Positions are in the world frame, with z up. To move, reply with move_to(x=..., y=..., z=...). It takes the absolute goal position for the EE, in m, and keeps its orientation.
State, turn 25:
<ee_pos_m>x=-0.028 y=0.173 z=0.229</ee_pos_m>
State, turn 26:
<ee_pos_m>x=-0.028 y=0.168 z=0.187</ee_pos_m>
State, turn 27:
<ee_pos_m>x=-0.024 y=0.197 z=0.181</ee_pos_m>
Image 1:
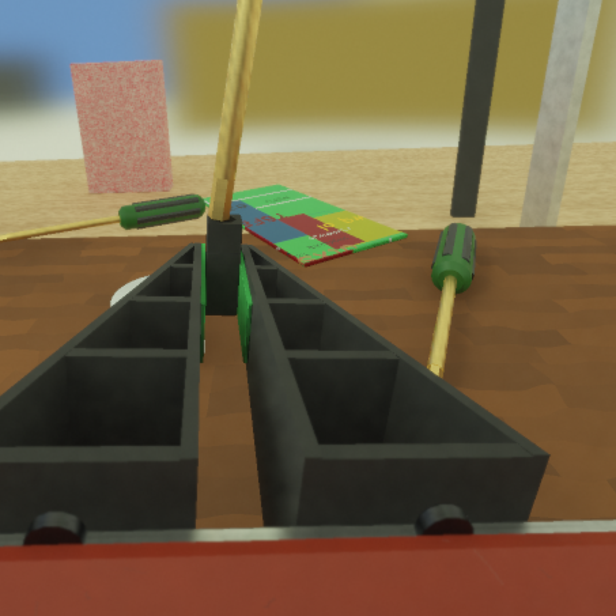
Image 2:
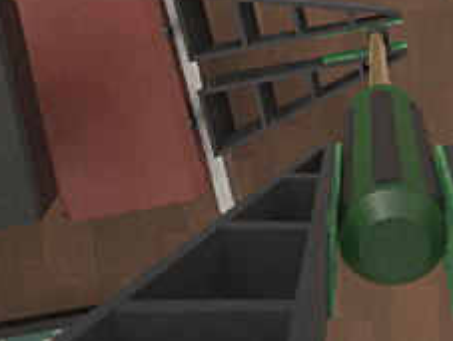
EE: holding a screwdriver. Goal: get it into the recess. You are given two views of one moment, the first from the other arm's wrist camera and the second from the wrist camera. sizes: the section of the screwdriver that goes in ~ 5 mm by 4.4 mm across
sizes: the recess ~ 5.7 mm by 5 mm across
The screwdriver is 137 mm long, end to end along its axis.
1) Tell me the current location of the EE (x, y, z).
x=-0.024 y=0.197 z=0.181

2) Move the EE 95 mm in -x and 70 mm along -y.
move_to(x=-0.119, y=0.127, z=0.181)
